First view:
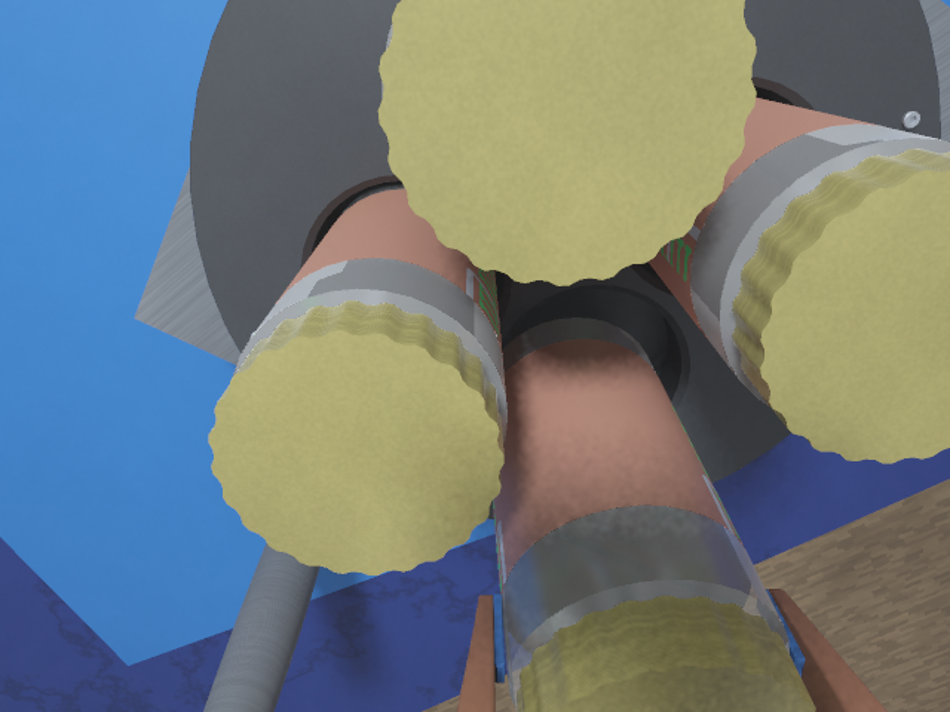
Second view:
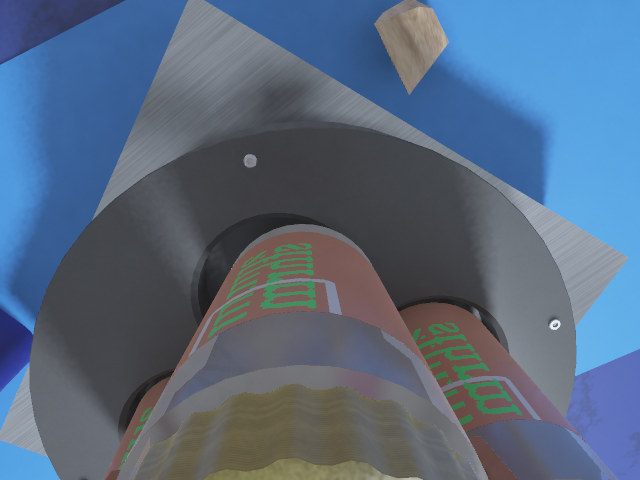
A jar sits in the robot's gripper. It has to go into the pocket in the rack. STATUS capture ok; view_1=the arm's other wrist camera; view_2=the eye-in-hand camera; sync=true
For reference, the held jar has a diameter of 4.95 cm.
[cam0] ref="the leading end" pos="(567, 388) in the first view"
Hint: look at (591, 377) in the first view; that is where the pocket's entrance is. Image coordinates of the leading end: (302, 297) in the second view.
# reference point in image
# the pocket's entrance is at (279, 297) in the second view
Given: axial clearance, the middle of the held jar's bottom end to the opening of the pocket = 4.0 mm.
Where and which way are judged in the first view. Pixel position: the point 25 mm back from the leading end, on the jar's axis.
(582, 442)
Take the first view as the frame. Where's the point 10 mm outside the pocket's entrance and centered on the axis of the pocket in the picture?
(597, 393)
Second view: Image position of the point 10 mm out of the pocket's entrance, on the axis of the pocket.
(279, 311)
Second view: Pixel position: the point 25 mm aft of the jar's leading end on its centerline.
(303, 329)
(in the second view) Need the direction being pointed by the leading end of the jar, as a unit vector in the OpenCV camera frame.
[-0.04, -0.22, 0.98]
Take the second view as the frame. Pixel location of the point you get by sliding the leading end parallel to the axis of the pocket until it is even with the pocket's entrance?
(302, 292)
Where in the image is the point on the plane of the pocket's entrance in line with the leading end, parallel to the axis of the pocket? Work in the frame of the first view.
(565, 382)
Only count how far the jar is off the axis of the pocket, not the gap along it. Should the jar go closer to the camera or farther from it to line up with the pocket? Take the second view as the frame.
Farther
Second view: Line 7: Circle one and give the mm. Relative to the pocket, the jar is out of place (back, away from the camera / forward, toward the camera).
Forward, toward the camera, 1.6 mm
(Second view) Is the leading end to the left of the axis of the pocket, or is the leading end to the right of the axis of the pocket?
Right
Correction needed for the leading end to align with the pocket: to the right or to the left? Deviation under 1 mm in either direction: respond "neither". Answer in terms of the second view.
Left
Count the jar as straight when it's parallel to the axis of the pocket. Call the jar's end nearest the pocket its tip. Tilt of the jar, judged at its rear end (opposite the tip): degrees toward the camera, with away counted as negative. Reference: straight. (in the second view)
5°
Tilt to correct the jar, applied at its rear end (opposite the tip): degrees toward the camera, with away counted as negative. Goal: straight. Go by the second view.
-5°
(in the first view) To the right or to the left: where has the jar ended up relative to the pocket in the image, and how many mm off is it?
To the left, 7.7 mm
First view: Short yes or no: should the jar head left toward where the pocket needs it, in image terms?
No
